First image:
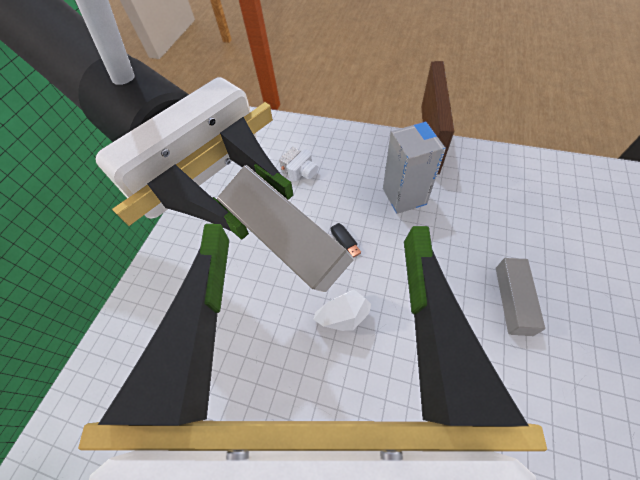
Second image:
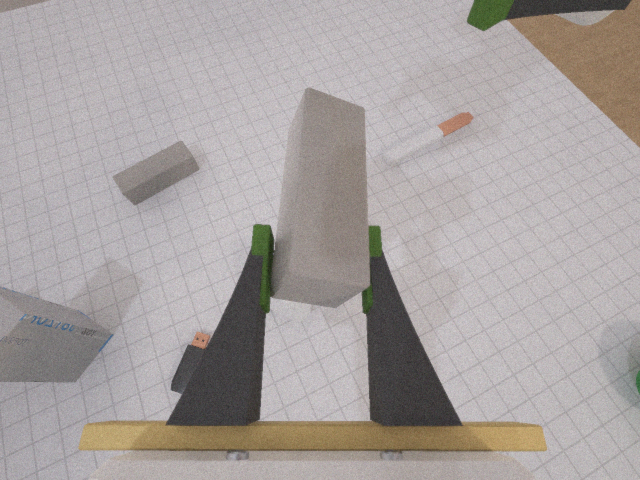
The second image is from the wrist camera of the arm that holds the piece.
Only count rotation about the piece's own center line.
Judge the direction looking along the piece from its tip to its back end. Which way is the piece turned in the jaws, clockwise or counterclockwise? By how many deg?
Counterclockwise, 20.8 degrees

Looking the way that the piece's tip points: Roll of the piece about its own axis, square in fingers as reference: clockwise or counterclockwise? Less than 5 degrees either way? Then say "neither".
Clockwise

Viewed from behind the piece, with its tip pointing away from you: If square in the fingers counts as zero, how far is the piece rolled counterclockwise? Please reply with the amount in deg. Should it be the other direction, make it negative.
-20.8

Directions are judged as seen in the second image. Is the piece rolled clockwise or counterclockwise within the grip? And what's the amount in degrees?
Clockwise, 20.8 degrees
